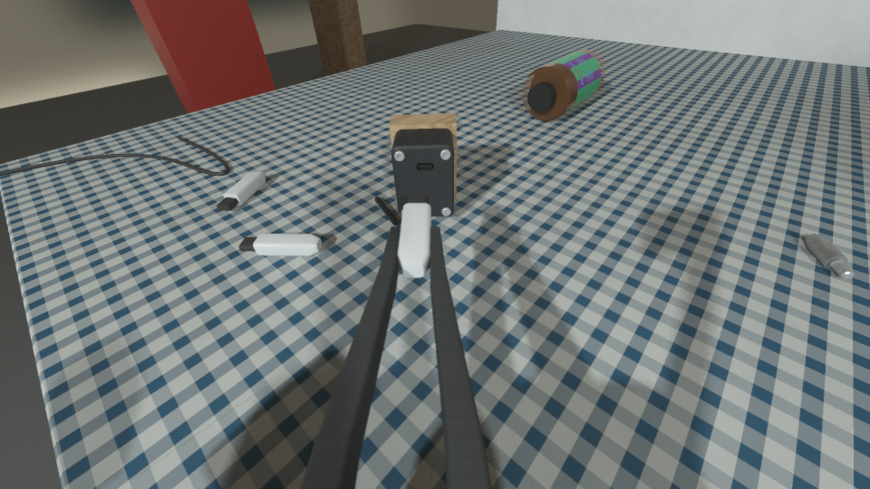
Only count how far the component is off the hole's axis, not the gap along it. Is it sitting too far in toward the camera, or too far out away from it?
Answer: Too far in toward the camera
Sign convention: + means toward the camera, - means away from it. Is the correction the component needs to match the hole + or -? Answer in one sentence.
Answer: The correction is -.
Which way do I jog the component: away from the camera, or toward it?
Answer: away
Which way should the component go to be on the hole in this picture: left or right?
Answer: right
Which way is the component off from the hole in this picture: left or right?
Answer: left
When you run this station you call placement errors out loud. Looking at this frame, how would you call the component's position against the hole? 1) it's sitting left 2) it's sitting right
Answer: 1
